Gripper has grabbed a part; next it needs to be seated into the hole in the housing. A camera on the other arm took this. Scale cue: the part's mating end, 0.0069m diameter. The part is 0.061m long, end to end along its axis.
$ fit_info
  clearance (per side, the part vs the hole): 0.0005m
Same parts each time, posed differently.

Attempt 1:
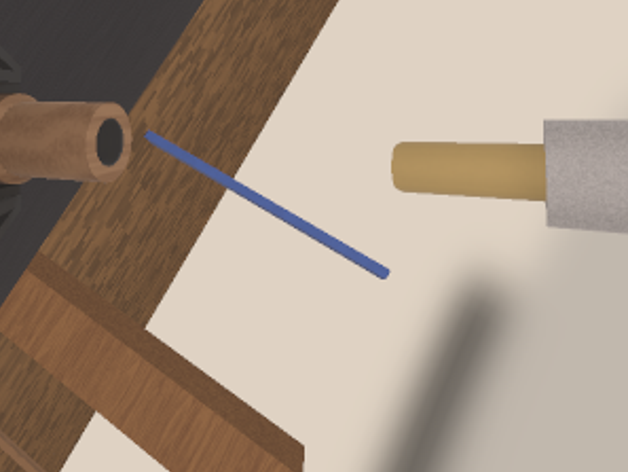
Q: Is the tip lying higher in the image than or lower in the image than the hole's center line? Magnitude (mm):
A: Lower, 2 mm

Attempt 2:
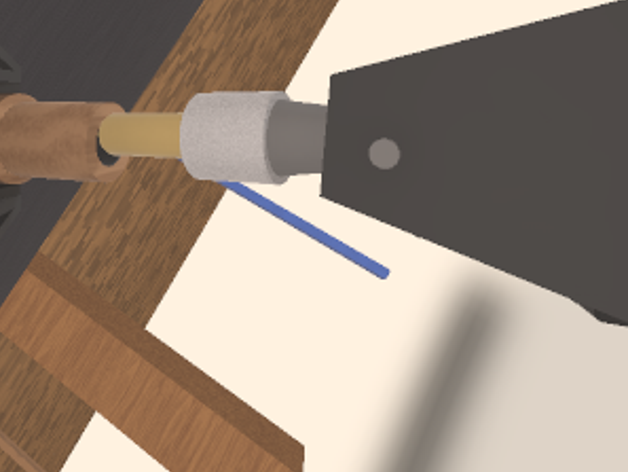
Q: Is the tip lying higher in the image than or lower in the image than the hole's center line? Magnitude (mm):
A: Higher, 1 mm

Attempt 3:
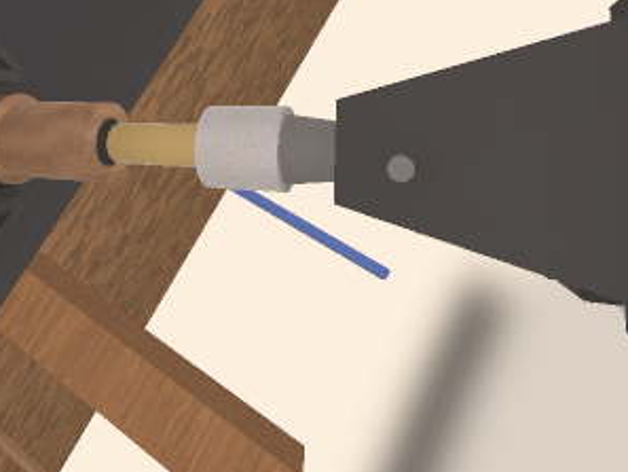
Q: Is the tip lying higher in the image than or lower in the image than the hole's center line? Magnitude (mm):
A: 0 mm

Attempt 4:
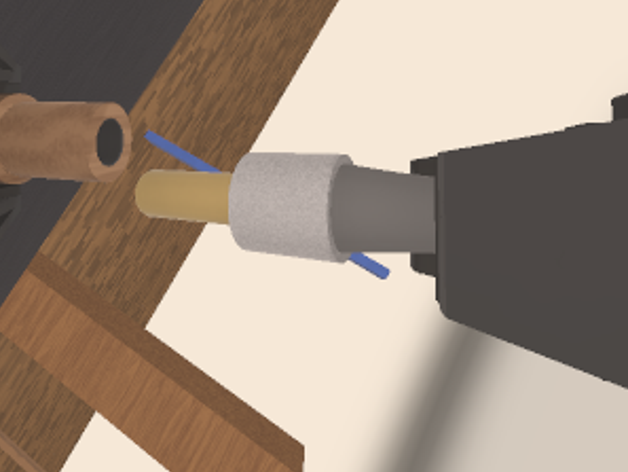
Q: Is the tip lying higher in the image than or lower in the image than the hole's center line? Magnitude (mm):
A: Lower, 8 mm

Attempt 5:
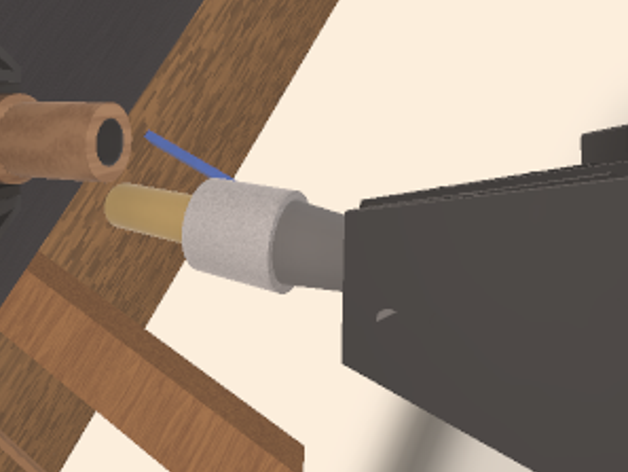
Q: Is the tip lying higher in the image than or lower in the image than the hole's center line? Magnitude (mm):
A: Lower, 10 mm

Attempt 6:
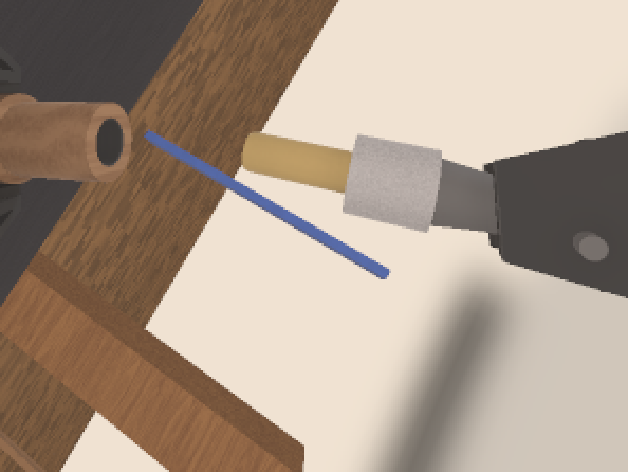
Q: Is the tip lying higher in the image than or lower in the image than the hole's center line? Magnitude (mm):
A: 0 mm

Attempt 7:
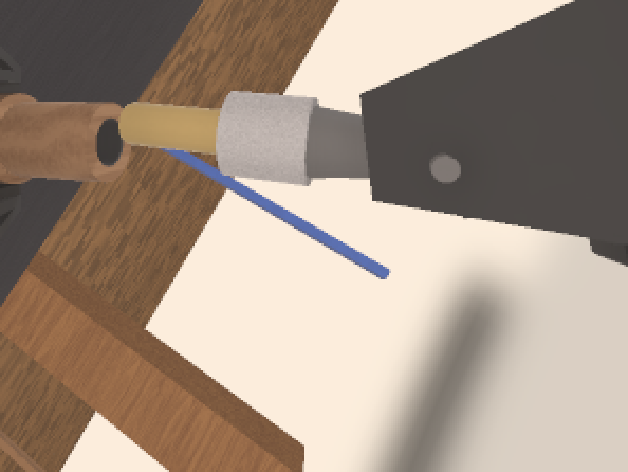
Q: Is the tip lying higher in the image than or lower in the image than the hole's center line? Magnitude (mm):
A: Higher, 3 mm

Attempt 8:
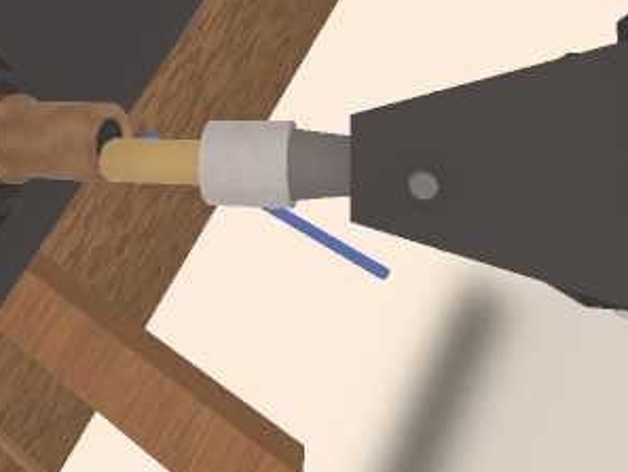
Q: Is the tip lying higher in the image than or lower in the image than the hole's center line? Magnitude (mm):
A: Lower, 3 mm
